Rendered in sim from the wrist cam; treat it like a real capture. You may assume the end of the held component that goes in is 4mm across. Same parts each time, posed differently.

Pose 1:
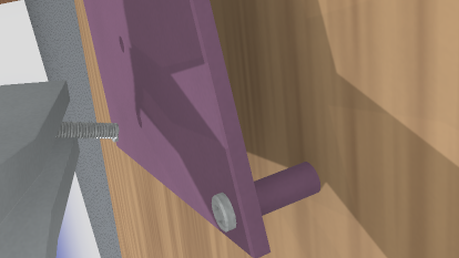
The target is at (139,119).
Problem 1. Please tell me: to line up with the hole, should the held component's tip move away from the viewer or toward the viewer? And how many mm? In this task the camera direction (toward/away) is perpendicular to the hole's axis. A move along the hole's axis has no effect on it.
Toward, 3.1 mm

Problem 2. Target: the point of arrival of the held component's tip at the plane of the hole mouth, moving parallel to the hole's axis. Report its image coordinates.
(138,124)

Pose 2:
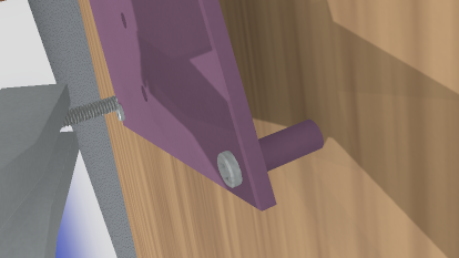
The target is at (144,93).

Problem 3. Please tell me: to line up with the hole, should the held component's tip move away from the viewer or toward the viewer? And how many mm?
0.0 mm

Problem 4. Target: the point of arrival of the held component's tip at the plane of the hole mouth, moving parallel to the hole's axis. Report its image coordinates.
(144,93)

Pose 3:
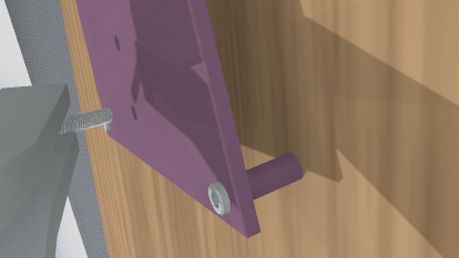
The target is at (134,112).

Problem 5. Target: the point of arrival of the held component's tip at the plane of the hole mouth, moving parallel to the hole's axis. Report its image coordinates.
(132,107)

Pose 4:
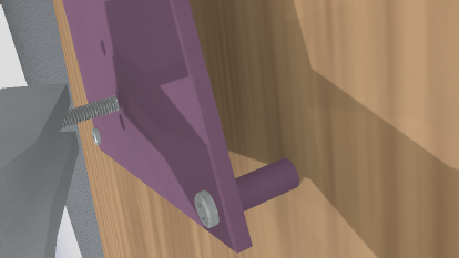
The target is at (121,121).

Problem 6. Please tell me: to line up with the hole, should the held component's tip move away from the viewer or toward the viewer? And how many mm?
Away, 3.1 mm

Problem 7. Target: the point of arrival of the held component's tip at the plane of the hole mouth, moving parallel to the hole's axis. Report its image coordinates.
(119,102)

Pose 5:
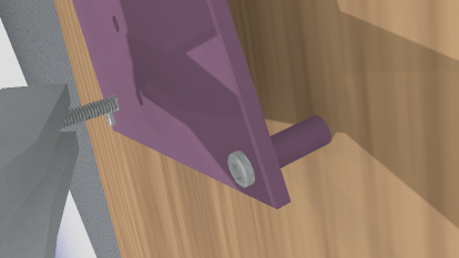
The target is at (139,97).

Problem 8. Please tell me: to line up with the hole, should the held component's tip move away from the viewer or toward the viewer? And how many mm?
Toward, 1.2 mm

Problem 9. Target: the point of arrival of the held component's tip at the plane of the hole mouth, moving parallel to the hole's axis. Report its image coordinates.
(137,94)

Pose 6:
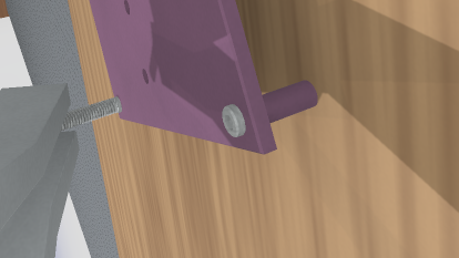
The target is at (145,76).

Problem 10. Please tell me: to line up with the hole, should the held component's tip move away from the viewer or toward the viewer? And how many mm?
Away, 0.9 mm

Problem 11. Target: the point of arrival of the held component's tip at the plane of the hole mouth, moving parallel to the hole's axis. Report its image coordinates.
(151,93)

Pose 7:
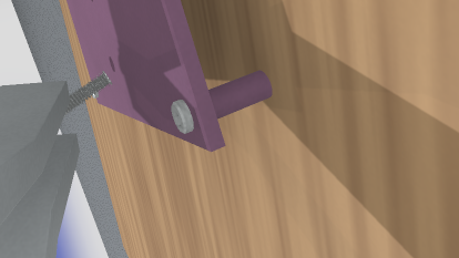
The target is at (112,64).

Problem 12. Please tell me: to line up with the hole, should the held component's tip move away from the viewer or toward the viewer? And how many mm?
Away, 8.2 mm

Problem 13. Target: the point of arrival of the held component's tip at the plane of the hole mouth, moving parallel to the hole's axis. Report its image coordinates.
(121,72)

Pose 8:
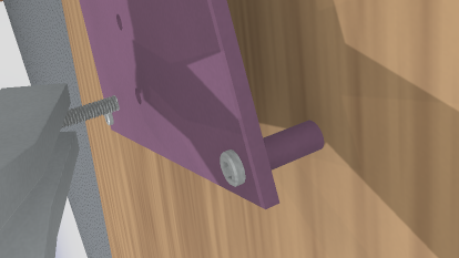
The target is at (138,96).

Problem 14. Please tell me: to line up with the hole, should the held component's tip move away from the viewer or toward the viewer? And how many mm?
0.0 mm

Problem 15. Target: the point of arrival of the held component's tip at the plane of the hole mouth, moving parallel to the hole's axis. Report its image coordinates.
(138,96)
